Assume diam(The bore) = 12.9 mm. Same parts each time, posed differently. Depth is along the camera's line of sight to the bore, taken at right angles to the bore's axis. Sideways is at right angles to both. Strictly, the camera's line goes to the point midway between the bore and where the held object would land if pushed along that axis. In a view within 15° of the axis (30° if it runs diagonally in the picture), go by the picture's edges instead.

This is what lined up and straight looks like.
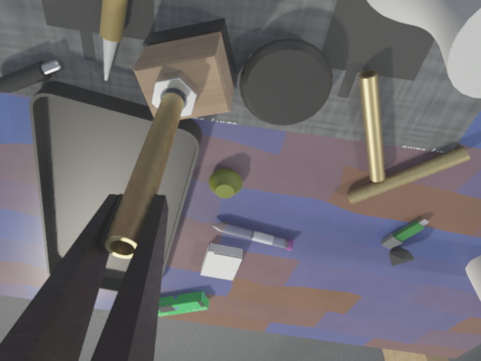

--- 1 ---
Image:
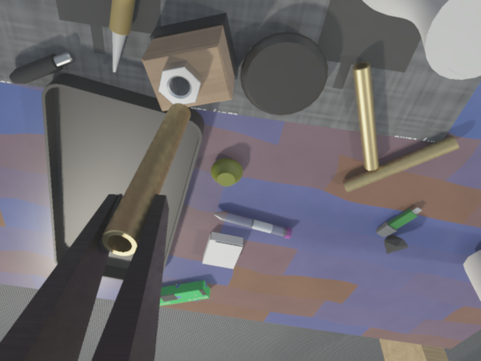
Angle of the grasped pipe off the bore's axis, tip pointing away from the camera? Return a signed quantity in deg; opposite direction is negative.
3
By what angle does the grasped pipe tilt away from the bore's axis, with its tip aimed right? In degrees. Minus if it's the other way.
4
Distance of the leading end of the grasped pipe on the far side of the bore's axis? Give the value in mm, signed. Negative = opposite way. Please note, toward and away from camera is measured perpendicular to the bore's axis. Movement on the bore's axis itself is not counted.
3
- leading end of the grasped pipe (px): (179, 113)
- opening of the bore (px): (179, 87)
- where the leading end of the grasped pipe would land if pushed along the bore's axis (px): (185, 94)

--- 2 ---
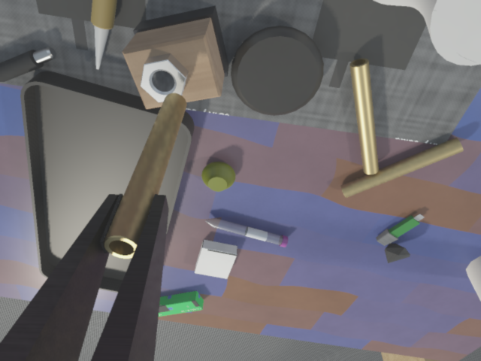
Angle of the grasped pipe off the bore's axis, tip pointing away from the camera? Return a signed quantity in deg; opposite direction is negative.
-2
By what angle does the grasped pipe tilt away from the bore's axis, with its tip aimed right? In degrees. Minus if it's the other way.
0
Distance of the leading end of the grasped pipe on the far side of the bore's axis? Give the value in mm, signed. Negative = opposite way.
3
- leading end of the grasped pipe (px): (175, 103)
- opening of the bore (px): (162, 82)
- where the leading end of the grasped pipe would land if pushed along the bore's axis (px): (178, 95)

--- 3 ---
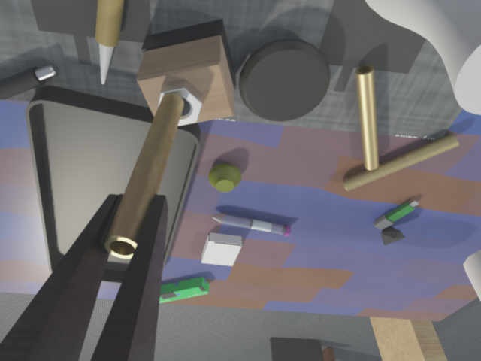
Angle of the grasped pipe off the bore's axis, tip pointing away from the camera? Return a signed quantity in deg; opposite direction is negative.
3
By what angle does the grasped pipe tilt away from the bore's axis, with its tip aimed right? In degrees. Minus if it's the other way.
5
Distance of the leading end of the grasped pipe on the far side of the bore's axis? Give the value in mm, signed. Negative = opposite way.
-4
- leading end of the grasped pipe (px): (172, 102)
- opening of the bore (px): (179, 108)
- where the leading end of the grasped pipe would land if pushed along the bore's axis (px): (172, 101)

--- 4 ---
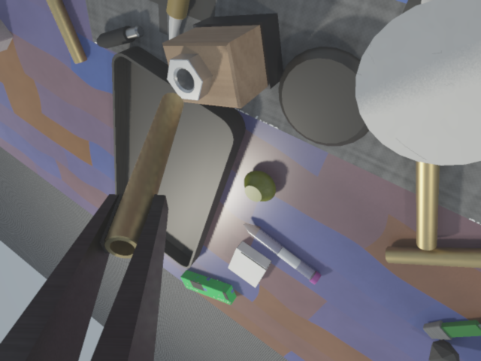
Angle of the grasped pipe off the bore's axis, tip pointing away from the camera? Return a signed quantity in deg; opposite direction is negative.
25
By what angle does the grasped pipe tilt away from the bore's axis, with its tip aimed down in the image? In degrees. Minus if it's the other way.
-18
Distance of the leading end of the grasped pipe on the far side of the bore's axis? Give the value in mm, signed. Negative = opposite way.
3
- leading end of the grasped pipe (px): (172, 102)
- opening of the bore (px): (183, 80)
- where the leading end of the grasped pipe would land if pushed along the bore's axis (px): (188, 92)

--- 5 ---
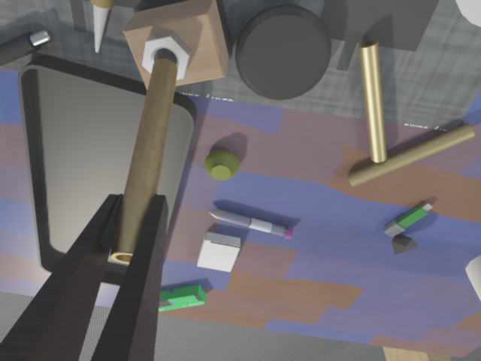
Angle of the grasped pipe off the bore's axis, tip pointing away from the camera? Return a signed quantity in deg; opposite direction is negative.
-16
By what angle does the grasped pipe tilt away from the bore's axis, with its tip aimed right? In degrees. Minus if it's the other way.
-9
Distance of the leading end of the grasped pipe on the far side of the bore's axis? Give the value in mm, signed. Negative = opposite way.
-3
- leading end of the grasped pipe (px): (165, 68)
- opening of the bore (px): (164, 61)
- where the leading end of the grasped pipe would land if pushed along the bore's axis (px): (170, 58)
